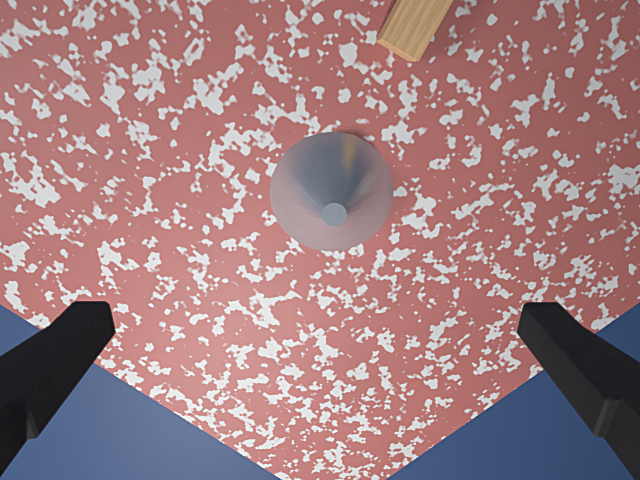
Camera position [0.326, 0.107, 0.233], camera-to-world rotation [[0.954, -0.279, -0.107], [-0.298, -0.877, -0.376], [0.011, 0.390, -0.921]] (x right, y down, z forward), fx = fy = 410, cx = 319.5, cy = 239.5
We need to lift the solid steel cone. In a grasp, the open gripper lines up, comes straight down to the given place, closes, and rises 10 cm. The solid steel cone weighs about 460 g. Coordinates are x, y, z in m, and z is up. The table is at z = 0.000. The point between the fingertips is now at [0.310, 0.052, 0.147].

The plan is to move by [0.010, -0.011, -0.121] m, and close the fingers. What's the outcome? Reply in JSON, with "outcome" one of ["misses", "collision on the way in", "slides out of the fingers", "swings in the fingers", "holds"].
{"outcome": "slides out of the fingers"}
